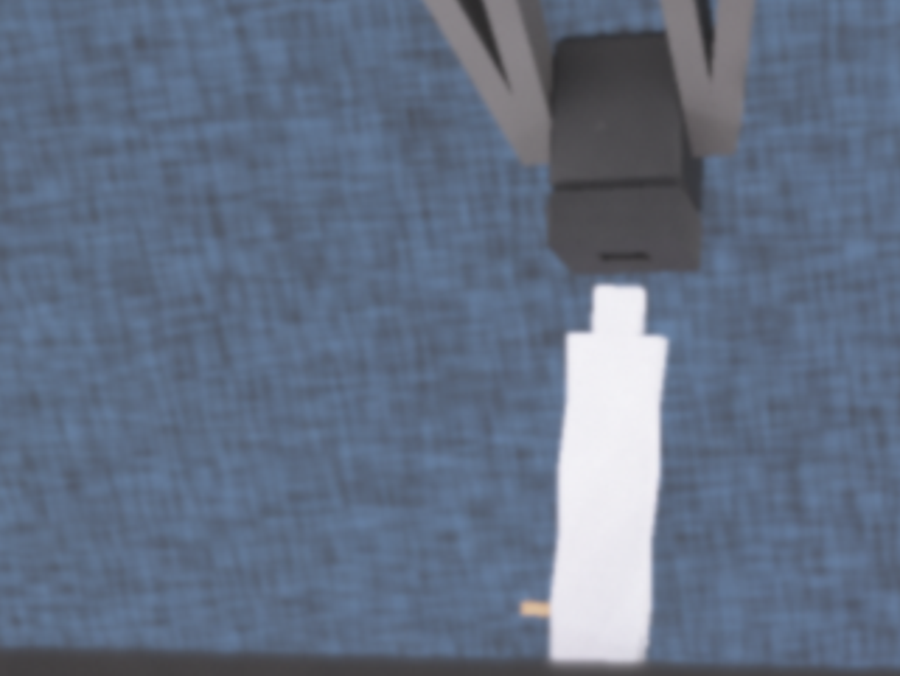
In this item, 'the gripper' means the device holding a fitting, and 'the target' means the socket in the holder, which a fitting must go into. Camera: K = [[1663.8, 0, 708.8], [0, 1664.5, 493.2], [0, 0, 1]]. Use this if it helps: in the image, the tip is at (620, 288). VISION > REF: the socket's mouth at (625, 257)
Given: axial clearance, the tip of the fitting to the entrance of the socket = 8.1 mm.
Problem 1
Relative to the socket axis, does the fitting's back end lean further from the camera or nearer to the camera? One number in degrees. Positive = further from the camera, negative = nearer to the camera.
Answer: 9
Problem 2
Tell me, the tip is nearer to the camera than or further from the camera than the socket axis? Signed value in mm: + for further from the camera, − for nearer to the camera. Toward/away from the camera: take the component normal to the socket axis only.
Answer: -16.8
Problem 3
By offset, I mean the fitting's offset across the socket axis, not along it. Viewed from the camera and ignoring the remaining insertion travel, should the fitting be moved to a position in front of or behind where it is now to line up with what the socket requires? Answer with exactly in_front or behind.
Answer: behind
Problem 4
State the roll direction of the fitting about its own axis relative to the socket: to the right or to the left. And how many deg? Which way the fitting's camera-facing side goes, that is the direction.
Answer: Unclear from this view: probably between 9° left and 20° right. A closer look or another angle would help.
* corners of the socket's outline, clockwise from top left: (598, 255), (645, 253), (651, 260), (605, 262)
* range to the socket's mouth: 18.6 cm
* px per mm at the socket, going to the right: 9.1
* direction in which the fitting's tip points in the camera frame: [0.06, -1.00, 0.00]
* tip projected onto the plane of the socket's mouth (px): (622, 209)
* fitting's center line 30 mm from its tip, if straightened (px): (611, 588)
